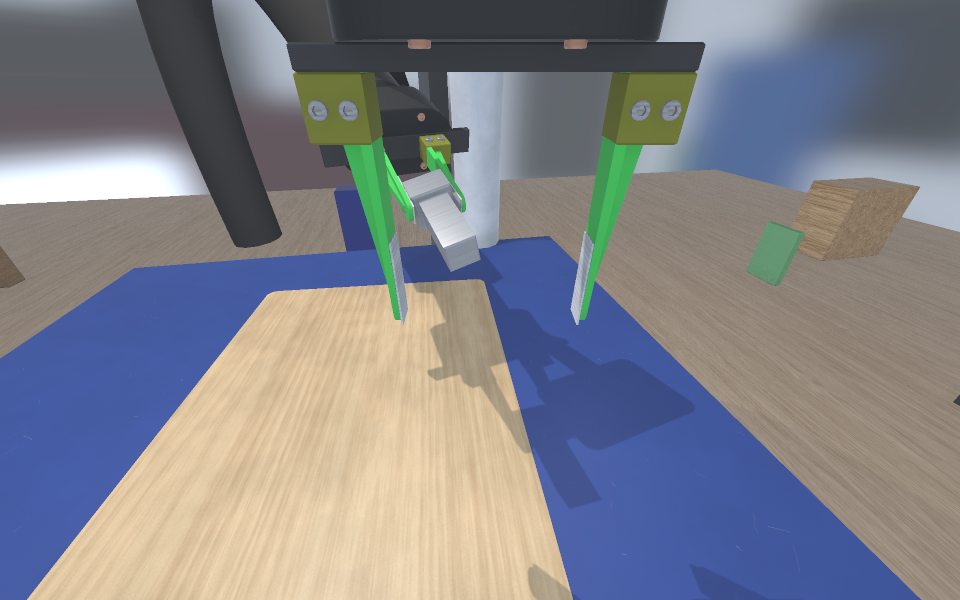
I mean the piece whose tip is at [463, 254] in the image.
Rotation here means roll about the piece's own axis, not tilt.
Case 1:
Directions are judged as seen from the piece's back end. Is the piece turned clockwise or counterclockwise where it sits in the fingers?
clockwise
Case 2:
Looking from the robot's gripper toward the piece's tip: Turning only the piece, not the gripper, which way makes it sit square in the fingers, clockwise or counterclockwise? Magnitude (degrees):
counterclockwise, 13°
